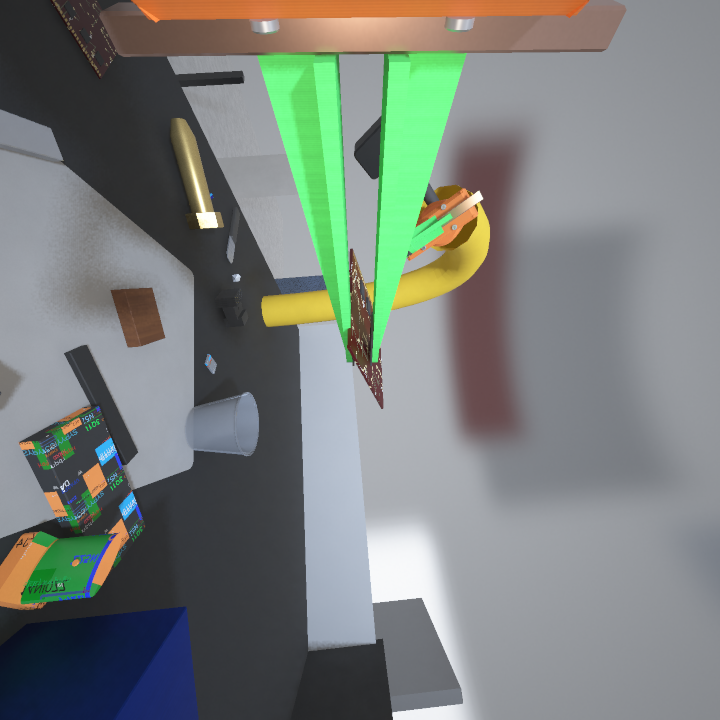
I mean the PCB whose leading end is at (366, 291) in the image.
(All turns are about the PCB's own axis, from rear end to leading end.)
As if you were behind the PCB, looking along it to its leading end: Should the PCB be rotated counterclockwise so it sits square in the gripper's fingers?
no

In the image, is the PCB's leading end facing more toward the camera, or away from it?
away

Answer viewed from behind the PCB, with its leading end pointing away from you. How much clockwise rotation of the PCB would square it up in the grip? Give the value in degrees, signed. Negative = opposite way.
+15

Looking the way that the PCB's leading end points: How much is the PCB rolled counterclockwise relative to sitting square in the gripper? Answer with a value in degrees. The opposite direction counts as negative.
+15
